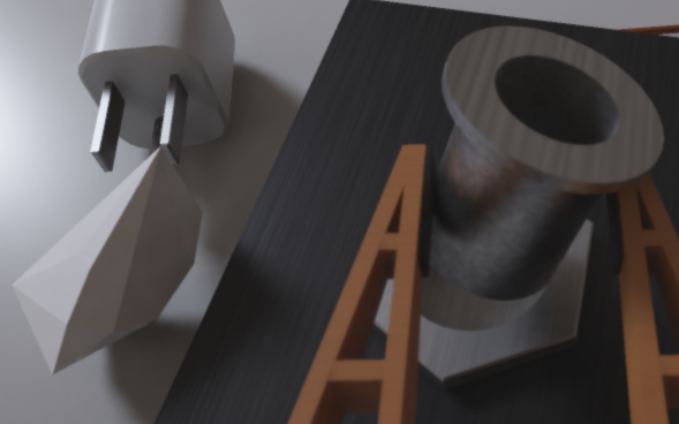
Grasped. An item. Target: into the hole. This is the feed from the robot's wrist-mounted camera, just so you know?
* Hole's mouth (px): (473, 258)
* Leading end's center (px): (488, 240)
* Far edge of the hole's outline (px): (468, 194)
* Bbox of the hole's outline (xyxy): [395, 194, 552, 330]
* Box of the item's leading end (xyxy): [418, 187, 556, 300]
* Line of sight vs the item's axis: 45 degrees
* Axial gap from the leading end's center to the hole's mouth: 10.1 mm
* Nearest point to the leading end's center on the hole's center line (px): (470, 226)
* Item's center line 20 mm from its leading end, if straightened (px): (483, 164)
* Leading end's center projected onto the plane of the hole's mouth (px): (491, 272)
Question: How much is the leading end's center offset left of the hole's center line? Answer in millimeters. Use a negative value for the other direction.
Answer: -2.8
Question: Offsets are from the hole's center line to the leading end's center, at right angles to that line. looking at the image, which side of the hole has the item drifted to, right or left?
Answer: right
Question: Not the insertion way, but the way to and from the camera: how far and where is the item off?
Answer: 3.0 mm too close to the camera
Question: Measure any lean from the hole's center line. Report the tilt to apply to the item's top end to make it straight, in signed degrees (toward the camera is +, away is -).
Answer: +8°
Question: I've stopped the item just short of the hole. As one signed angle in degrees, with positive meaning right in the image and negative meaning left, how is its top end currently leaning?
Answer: 21°
